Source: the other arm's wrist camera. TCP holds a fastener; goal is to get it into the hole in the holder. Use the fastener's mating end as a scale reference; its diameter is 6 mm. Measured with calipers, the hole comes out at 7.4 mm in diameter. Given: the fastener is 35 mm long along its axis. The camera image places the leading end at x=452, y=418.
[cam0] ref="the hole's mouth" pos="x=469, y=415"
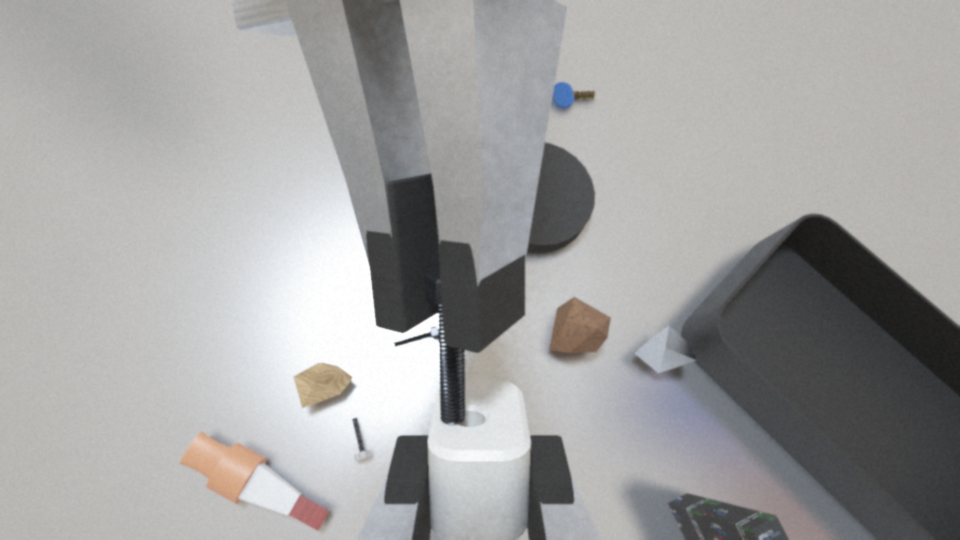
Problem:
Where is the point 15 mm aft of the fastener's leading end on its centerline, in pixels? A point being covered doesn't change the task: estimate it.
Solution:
x=451, y=358

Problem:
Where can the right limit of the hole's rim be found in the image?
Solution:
x=485, y=415

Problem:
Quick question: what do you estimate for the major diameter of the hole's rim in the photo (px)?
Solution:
32 px

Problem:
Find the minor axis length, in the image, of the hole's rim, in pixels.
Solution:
17 px

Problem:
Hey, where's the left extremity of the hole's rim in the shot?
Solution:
x=453, y=415

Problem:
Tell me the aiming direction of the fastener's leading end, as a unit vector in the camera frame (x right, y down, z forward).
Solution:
[0.00, 0.97, 0.26]

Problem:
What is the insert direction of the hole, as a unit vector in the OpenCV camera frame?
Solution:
[0.00, 0.97, 0.26]

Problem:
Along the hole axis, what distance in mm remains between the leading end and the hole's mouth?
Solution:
0.1 mm

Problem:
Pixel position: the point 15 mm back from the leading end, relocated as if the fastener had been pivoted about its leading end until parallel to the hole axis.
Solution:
x=451, y=358

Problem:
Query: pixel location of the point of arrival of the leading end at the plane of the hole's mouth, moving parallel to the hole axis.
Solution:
x=452, y=419

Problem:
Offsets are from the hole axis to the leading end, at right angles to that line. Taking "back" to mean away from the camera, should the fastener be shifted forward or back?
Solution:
back

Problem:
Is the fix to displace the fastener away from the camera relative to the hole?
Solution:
Yes

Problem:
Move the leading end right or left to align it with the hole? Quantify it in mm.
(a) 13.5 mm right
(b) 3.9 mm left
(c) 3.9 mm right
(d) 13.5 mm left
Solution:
c

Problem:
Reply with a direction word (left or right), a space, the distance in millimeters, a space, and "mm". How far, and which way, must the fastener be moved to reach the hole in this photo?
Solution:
right 3.9 mm
